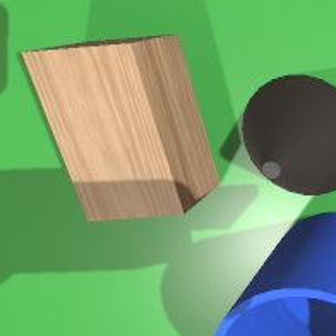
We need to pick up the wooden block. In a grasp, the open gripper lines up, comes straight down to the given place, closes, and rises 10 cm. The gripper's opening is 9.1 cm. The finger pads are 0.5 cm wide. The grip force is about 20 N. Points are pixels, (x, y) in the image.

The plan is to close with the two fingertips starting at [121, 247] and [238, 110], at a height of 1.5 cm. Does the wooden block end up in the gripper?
No
